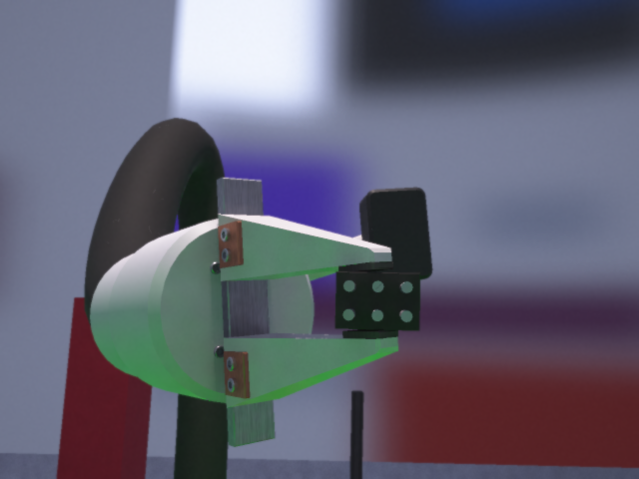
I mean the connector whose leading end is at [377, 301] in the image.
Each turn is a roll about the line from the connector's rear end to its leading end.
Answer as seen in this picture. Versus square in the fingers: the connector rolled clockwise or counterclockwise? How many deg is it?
clockwise, 5°
